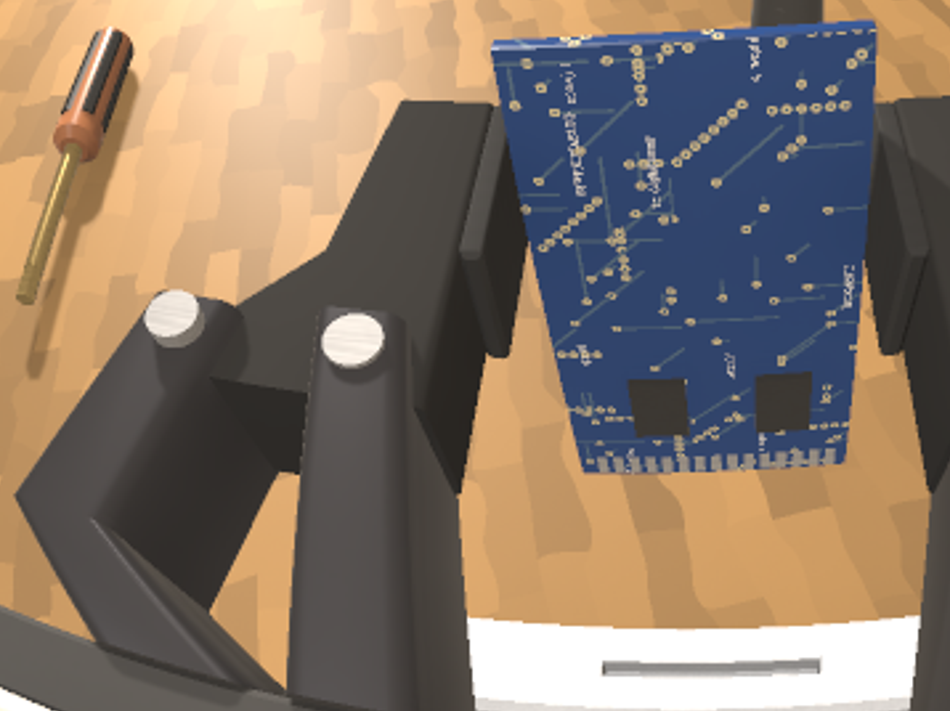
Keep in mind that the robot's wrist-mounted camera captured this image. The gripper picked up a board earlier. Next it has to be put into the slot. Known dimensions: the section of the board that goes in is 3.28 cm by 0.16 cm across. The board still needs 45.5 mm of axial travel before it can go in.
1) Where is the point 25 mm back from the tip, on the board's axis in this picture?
(705, 344)
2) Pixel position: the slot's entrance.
(712, 669)
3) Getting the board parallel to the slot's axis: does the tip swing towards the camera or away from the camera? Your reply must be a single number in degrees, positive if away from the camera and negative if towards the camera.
4
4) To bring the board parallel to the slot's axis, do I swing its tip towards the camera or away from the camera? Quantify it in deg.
4° away
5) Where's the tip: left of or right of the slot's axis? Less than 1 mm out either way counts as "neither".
Left
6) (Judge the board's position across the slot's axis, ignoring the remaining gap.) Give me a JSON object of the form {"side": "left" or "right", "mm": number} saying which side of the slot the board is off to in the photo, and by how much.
{"side": "left", "mm": 1}
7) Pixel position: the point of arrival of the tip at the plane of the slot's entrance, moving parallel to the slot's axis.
(708, 591)
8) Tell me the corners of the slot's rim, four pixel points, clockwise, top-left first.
(603, 661), (821, 658), (822, 672), (602, 675)
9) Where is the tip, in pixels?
(713, 467)
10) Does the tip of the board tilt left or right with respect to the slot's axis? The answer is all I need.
Right
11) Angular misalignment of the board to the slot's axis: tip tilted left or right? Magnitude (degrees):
3° right
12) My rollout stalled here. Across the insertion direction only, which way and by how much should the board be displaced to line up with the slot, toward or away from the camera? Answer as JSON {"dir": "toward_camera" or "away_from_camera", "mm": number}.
{"dir": "toward_camera", "mm": 15}
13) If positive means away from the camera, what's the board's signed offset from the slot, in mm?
+15 mm
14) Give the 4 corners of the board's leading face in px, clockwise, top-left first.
(584, 463), (843, 454), (844, 464), (583, 473)
